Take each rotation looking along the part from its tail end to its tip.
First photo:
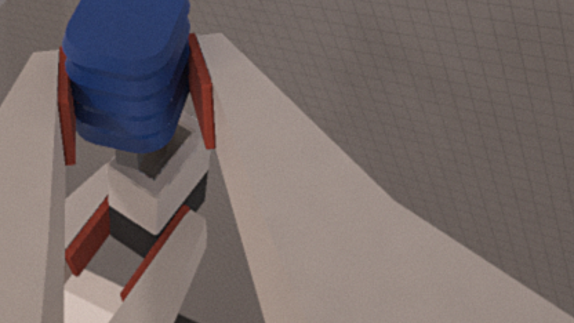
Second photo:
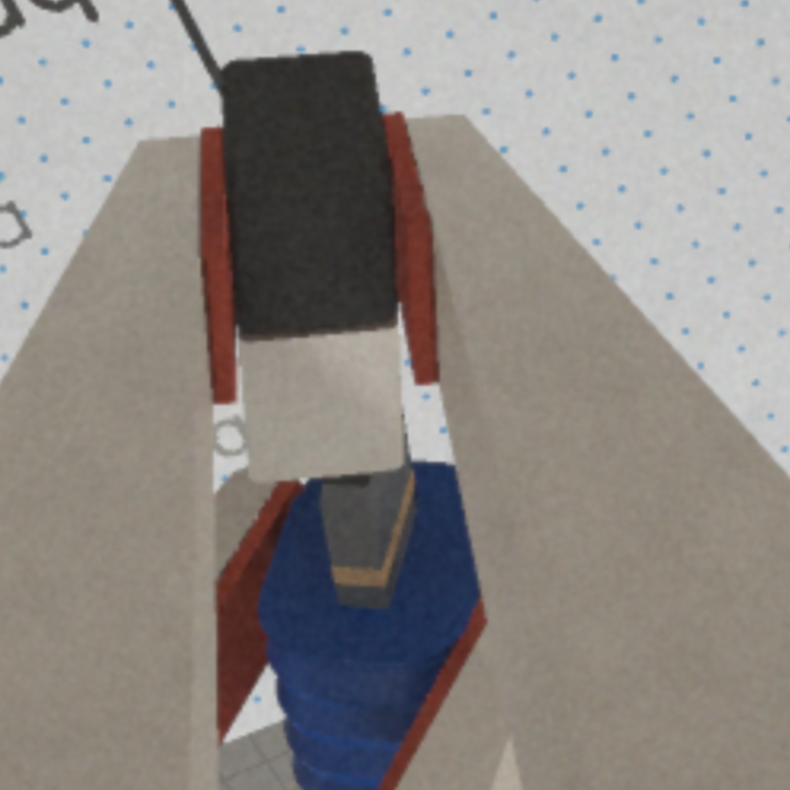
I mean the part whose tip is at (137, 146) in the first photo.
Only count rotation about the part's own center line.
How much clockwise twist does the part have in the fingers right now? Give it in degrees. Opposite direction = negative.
23

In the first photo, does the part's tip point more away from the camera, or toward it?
Away

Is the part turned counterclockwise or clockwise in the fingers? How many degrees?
Clockwise, 23°
